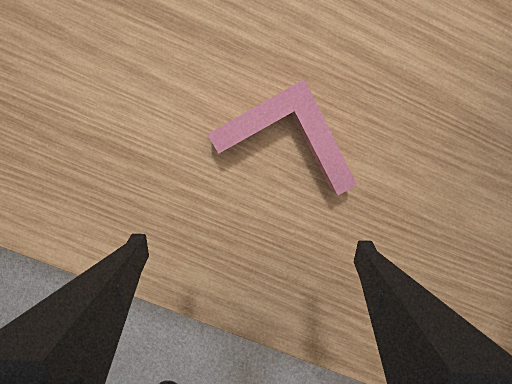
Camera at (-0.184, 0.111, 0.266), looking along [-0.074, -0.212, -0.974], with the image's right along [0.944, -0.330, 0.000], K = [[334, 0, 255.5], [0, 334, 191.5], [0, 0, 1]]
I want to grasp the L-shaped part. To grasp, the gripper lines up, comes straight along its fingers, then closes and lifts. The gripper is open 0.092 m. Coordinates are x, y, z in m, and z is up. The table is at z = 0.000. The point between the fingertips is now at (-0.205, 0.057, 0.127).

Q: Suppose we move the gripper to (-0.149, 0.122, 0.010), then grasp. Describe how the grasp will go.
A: It slips out as the fingers close.
